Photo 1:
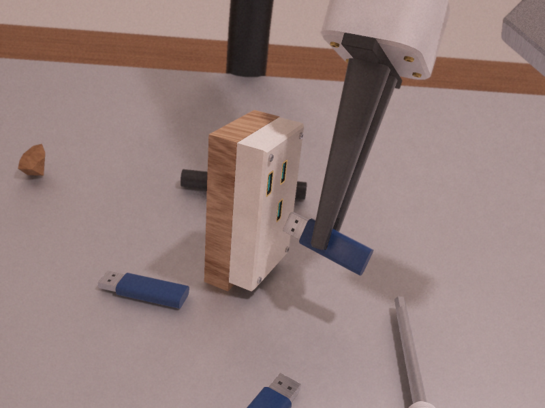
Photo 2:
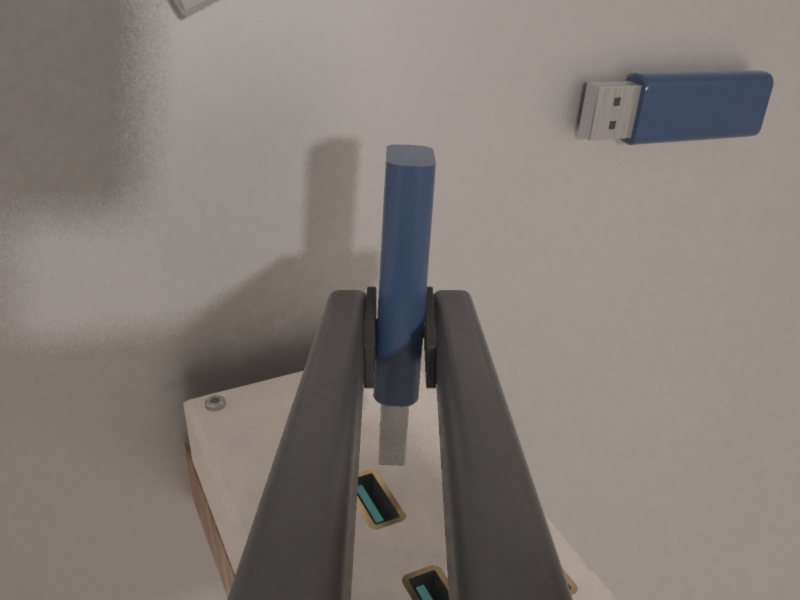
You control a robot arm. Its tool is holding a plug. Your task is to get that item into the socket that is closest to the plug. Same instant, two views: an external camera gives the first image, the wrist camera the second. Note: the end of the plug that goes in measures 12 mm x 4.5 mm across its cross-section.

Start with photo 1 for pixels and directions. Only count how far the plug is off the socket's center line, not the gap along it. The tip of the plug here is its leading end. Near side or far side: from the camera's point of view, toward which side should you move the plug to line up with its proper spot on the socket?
Far side

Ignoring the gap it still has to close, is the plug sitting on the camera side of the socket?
Yes

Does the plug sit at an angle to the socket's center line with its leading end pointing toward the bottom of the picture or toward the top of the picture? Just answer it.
up

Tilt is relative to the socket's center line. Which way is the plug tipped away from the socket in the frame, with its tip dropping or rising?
rising

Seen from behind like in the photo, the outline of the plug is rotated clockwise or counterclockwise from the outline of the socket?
clockwise

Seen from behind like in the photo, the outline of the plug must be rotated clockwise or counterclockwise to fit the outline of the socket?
counterclockwise

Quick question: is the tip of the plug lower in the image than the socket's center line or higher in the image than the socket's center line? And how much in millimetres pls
4.5 mm lower

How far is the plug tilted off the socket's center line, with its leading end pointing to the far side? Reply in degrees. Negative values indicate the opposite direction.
2

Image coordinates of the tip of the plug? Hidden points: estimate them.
[287, 221]

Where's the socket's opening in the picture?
[279, 210]

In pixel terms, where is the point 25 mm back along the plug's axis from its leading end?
[325, 240]

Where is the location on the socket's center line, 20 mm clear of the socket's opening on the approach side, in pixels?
[310, 220]

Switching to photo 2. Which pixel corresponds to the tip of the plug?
[391, 447]

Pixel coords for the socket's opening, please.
[373, 498]

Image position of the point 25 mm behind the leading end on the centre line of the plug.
[400, 313]

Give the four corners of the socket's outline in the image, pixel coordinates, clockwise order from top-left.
[347, 480], [372, 472], [400, 517], [375, 525]

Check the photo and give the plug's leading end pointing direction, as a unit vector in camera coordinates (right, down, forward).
[-0.06, 0.93, 0.36]

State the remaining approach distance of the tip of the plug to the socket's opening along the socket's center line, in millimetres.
7.9 mm

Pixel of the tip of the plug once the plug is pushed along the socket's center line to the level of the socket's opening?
[392, 481]

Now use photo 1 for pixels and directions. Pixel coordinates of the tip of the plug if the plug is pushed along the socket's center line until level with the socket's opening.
[275, 217]

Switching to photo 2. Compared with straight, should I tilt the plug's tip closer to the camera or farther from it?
Farther from the camera.

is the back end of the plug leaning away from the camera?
yes
